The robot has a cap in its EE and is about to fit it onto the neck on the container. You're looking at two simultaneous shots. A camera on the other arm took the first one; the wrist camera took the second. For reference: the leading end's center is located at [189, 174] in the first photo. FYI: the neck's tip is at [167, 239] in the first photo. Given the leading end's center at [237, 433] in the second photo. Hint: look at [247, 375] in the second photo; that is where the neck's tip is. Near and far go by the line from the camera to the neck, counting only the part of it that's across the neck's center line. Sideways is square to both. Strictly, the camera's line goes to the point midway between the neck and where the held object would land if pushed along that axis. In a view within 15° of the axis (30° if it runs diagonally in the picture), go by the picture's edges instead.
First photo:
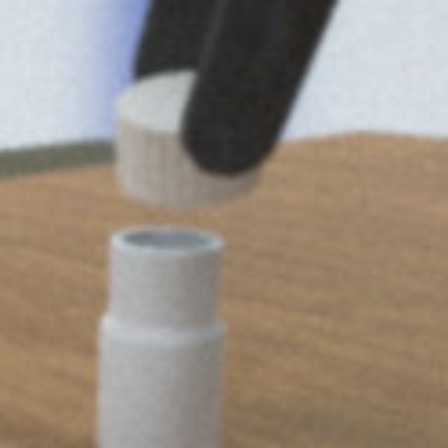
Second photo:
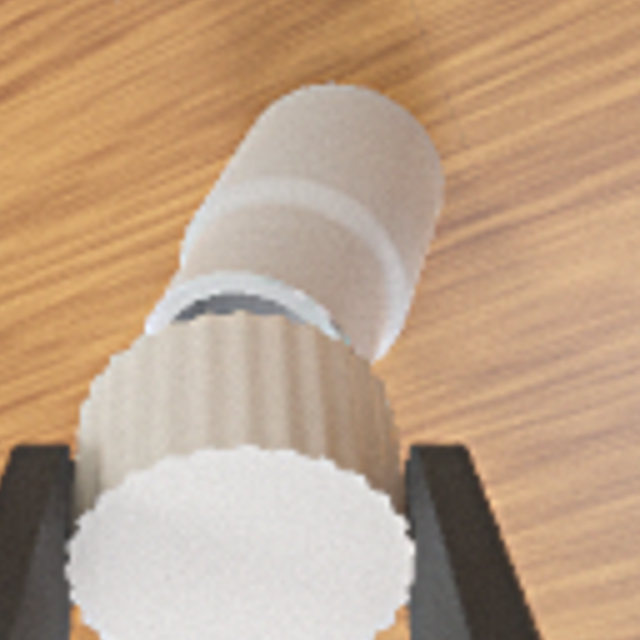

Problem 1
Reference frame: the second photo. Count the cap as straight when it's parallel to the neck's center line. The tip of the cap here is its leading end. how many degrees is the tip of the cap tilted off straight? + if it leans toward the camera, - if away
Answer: +2°

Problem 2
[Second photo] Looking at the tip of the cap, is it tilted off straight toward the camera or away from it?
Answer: Toward

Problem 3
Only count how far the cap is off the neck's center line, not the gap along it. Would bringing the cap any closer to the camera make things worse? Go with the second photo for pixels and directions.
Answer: Yes

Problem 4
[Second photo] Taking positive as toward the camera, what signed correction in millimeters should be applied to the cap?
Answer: -5 mm
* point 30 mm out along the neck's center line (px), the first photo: [173, 112]
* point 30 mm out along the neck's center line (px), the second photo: [168, 540]
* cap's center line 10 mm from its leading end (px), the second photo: [239, 505]
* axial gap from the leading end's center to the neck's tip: 16 mm
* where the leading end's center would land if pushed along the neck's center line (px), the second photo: [274, 352]
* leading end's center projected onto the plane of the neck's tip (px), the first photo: [185, 241]

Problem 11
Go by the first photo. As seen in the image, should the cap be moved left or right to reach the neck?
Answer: Left

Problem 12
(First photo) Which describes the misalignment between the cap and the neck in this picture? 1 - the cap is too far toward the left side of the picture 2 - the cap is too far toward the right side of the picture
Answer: 2
